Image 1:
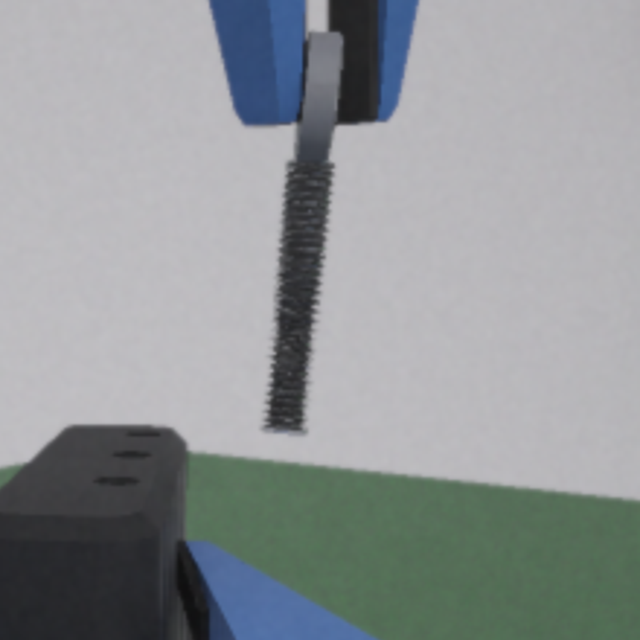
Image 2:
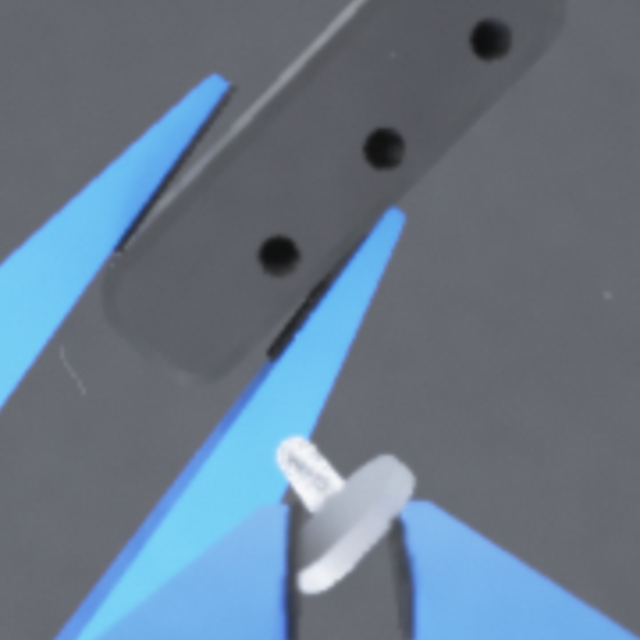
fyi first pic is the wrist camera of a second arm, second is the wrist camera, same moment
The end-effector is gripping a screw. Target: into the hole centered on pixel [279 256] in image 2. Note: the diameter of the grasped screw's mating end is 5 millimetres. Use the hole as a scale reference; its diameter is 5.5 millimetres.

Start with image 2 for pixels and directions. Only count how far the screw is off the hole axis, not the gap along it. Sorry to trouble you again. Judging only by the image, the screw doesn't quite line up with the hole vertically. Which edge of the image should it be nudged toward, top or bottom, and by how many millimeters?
Top, 25 mm

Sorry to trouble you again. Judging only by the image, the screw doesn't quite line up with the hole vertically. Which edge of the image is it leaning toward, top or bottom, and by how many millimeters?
Bottom, 25 mm

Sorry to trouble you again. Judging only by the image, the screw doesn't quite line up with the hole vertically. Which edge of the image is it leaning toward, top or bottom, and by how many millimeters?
Bottom, 25 mm

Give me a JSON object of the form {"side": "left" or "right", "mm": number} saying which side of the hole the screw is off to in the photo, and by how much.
{"side": "right", "mm": 2}

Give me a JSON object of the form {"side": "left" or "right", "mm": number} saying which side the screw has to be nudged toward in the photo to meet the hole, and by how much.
{"side": "left", "mm": 2}

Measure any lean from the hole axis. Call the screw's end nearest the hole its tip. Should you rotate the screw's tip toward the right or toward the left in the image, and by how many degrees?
Toward the right, 6°

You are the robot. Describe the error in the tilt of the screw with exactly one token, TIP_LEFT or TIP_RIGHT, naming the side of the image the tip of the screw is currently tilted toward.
TIP_LEFT
